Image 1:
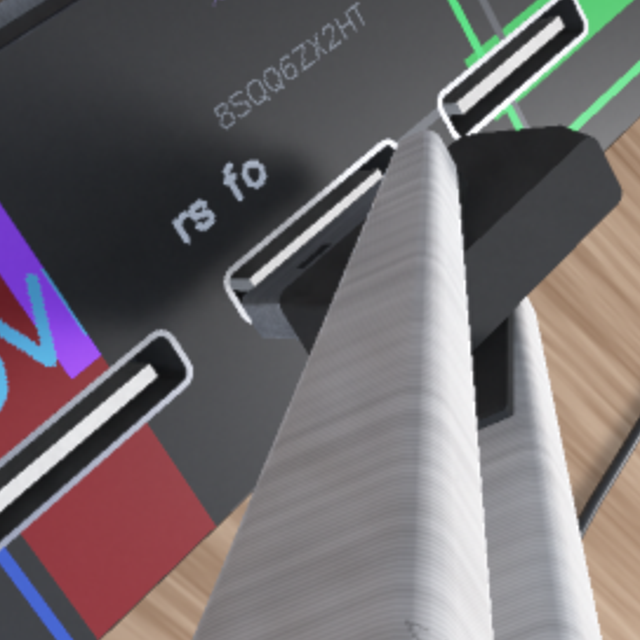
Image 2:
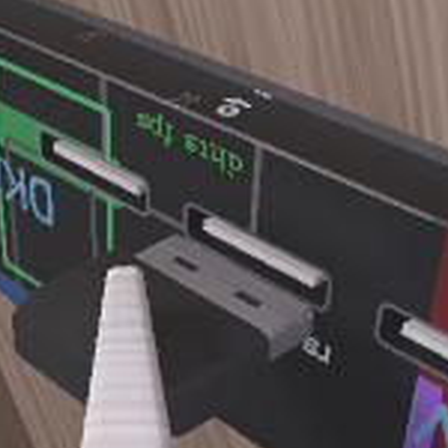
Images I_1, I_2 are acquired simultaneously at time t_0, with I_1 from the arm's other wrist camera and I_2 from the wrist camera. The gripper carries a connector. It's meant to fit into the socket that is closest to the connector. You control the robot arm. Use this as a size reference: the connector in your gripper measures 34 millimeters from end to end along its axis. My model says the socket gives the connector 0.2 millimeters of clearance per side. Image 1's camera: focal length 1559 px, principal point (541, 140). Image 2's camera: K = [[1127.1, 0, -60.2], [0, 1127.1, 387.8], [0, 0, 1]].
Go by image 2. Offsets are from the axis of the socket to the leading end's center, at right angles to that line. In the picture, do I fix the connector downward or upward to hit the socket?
Fix it upward in the picture.
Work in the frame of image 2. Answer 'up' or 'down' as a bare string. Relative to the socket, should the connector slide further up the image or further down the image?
up
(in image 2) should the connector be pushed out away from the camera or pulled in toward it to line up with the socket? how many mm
pushed out away from the camera, 2.7 mm
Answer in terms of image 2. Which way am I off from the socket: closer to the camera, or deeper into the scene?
Closer to the camera.
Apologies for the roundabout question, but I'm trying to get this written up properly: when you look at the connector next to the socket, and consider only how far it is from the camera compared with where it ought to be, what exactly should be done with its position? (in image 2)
Move it farther from the camera
